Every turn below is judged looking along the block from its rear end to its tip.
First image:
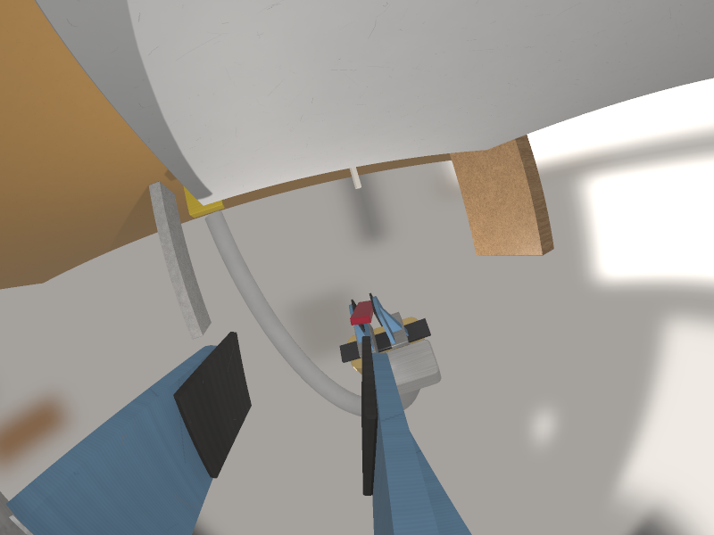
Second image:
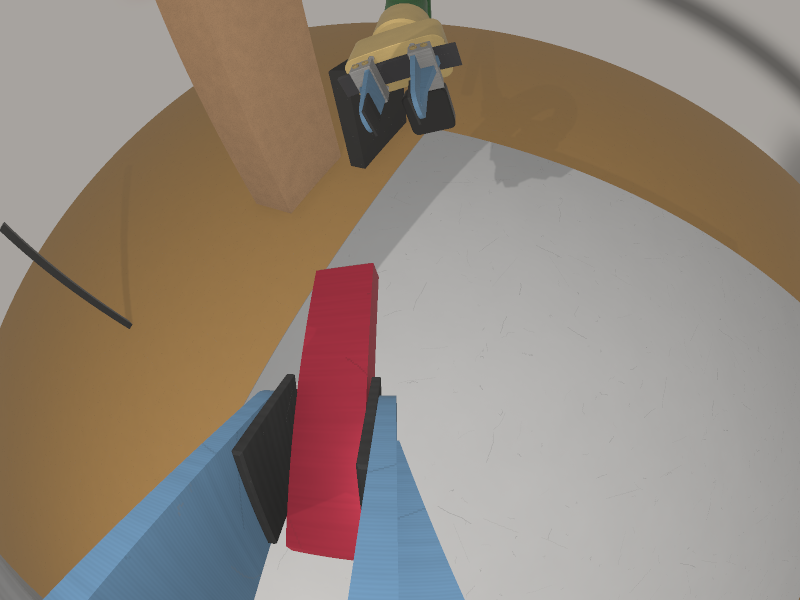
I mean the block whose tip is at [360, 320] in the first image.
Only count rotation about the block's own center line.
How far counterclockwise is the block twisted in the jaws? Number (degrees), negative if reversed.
10.5
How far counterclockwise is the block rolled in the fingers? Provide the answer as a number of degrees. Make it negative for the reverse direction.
10.5
